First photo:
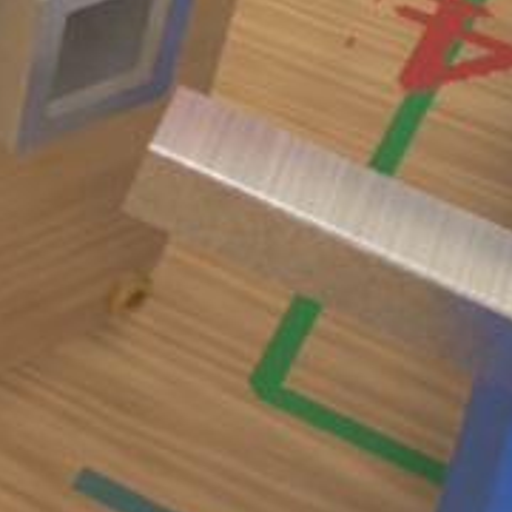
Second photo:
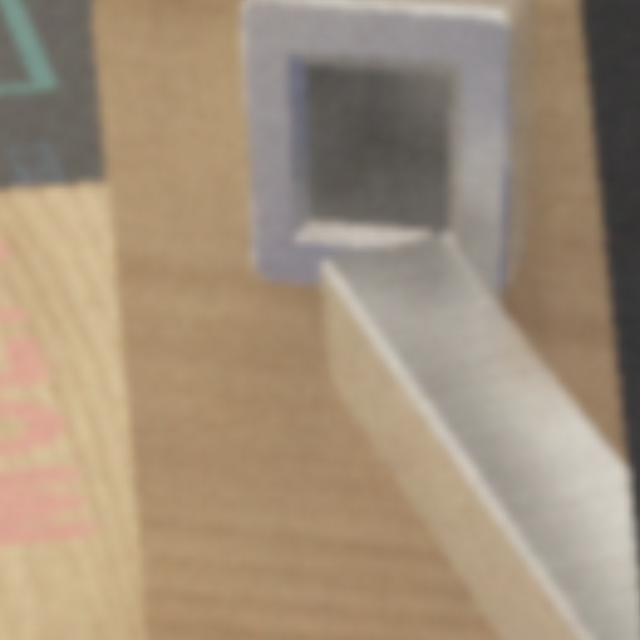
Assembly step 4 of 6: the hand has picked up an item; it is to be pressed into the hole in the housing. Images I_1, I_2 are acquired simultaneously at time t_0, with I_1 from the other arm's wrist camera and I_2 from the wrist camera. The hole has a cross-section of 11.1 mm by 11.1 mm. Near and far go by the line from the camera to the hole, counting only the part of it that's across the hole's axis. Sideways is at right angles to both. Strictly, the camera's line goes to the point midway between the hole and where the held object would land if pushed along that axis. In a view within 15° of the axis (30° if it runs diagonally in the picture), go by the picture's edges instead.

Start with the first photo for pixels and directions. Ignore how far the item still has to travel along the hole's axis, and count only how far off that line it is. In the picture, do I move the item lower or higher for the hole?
Move it higher in the picture.
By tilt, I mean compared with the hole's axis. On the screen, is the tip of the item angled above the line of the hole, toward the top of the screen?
No
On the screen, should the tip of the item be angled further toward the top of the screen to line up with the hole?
Yes
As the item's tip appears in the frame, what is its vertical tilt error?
Tip tilted down
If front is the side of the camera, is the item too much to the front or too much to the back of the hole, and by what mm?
Too much to the back, 8.2 mm.
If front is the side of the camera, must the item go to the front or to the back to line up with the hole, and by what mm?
To the front, 8.2 mm.
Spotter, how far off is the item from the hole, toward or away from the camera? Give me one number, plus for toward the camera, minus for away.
-8.2 mm
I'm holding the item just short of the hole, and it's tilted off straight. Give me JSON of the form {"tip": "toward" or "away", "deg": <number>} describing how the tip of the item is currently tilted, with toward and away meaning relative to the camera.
{"tip": "toward", "deg": 29}
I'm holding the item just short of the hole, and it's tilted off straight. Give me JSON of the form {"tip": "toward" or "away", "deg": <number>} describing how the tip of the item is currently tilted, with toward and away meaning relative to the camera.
{"tip": "toward", "deg": 29}
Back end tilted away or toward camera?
away
